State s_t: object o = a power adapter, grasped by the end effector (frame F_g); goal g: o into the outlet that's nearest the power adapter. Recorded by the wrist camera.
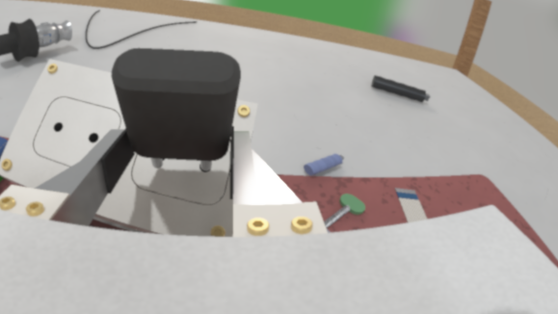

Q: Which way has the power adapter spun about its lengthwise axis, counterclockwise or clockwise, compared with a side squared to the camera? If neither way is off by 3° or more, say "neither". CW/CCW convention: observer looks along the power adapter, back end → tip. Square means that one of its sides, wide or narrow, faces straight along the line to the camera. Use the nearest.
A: Clockwise
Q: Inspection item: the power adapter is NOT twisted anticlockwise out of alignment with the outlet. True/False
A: False
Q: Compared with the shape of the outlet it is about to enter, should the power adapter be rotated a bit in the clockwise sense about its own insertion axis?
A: Yes
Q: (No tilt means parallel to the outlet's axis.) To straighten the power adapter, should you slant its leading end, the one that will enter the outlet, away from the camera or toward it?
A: away
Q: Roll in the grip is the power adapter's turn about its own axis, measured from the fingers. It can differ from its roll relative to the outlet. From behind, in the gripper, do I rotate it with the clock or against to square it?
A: with
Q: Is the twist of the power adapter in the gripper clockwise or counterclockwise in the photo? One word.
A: counterclockwise
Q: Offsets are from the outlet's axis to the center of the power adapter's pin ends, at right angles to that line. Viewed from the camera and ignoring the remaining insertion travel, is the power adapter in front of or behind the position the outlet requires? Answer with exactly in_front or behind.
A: in_front
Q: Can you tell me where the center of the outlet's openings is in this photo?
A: (182, 161)
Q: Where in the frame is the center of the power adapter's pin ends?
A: (181, 165)
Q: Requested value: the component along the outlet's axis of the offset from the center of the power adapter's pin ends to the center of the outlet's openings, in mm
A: 4.3 mm
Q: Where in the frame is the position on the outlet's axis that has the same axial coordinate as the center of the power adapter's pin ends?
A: (181, 157)
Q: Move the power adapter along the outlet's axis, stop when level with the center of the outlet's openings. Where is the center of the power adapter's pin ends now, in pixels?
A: (182, 168)
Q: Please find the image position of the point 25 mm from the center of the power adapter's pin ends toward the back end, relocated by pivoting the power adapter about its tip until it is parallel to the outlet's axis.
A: (175, 141)
